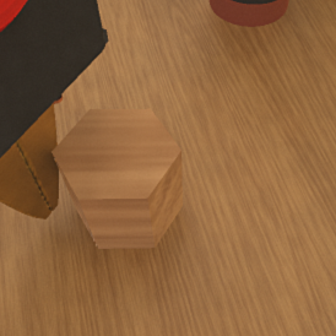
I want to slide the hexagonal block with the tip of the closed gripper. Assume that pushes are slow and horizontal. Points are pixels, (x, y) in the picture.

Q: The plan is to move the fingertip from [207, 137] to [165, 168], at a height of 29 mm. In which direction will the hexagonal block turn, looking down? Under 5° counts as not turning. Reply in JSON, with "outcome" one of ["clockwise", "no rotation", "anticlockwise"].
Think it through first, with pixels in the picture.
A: In the picture, it goes mostly left.
The center of mass is at [123, 181]. Projected to the push's height, it's at [120, 169].
The push's line passes below the center of mass.
Pushing left, below the center of mass, turns it clockwise.
Answer: {"outcome": "clockwise"}
